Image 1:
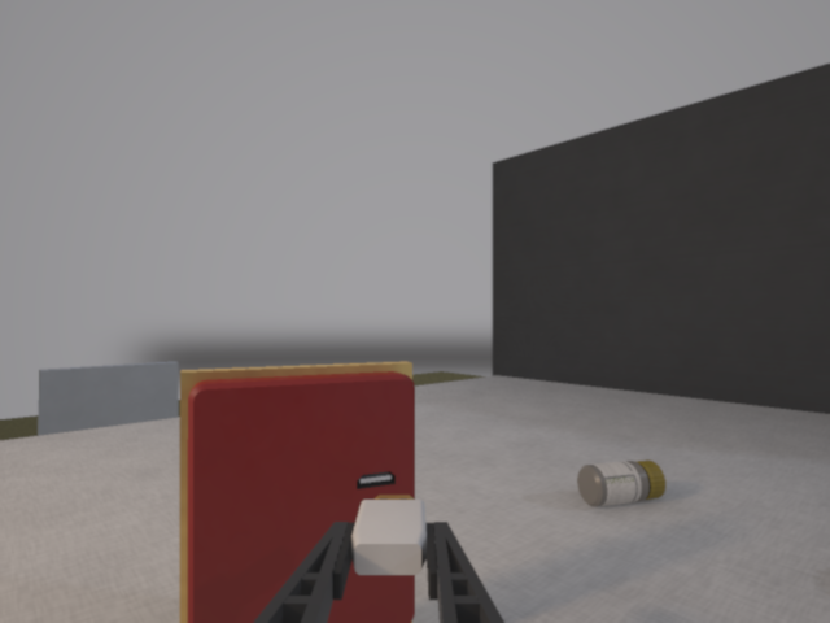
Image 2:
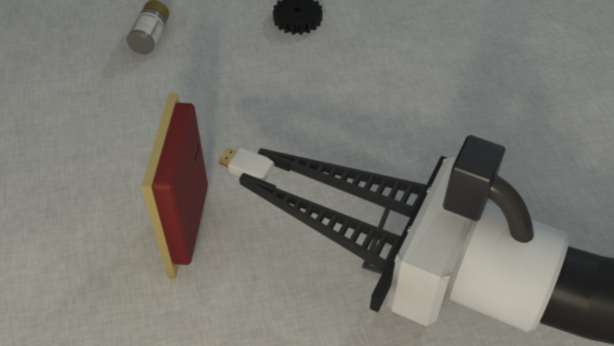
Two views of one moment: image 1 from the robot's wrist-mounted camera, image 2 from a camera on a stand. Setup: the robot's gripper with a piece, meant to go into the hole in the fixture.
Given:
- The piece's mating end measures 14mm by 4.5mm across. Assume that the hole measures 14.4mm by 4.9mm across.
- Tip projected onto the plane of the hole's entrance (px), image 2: (196, 153)
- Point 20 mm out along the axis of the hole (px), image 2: (224, 154)
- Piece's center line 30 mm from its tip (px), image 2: (260, 169)

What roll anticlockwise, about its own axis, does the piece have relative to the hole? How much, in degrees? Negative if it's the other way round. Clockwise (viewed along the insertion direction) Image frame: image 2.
0
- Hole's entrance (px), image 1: (376, 479)
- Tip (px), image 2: (223, 155)

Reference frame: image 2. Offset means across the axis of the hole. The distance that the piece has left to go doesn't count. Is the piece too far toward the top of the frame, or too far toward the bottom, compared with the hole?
Too far toward the bottom

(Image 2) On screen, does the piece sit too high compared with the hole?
No
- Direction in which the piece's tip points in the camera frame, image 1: [0.00, 0.00, 1.00]
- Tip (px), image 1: (394, 502)
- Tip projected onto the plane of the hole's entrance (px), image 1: (376, 482)
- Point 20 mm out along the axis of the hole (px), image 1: (395, 499)
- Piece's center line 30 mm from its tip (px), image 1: (389, 547)
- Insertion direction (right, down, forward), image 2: [-1.00, -0.06, 0.06]
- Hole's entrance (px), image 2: (196, 152)

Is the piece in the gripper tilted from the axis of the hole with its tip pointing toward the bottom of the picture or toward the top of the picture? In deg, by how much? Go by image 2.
Up, 16°

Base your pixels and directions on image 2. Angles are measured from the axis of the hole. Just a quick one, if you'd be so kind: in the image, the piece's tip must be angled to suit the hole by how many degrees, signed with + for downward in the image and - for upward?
+16°

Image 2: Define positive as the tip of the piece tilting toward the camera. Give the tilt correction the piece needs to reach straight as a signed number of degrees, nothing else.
14
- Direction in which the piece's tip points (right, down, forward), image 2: [-0.90, -0.35, 0.28]
